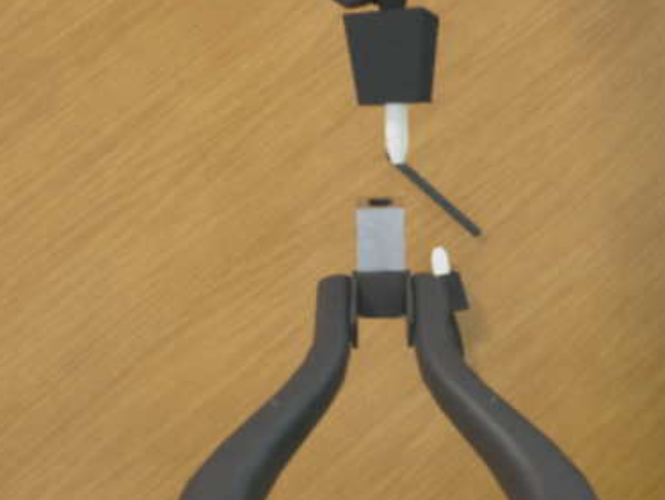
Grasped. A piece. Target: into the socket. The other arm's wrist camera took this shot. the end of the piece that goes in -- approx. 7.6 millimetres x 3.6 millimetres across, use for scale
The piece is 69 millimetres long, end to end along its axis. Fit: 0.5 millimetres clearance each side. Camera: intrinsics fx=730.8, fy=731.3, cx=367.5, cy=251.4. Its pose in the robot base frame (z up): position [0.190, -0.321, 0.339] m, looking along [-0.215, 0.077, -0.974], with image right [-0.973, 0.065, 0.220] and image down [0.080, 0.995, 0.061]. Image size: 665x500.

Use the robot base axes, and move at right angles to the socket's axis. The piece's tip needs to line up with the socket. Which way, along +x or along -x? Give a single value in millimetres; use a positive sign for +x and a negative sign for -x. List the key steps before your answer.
Move right ≈ -4.1 mm, along [-0.97, 0.05, 0.25]
Move to the far side ≈ -1.8 mm, along [-0.25, -0.18, -0.95]
x: -4.1 × -0.97 + -1.8 × -0.25 = 4.4 mm
Final answer: 4.4
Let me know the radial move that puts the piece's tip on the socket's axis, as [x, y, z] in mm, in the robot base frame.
[4.4, 0.1, 0.7]
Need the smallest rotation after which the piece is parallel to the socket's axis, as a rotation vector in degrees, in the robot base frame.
[-5, 0, 0]
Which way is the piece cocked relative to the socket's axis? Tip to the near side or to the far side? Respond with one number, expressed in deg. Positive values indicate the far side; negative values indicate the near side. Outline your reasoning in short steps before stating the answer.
If it were straight, the piece would be seen about 82° from end-on
It's seen about 87° from end-on
Its back end leans 87 - 82 = 5° to the far side, so its tip points to the near side
Final answer: -5
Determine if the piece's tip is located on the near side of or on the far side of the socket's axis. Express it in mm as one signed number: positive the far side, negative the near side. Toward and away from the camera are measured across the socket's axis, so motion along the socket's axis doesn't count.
1.8
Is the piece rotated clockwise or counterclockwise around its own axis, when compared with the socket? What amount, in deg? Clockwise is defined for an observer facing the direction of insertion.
15° clockwise
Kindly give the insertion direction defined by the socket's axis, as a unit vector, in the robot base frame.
[0.00, 0.98, -0.18]
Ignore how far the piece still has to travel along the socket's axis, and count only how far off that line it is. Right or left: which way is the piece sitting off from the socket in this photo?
right
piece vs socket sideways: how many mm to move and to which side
4.1 mm, left
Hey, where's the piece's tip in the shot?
(398, 162)
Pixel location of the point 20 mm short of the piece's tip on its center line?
(394, 66)
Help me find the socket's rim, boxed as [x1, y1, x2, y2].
[368, 198, 390, 206]
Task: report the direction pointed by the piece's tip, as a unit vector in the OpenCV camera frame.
[0.05, 0.98, 0.18]
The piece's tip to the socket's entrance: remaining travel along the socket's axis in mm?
8.1 mm
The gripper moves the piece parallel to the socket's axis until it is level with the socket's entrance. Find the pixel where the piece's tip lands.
(398, 200)
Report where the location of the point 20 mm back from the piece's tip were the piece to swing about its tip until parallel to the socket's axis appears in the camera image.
(396, 65)
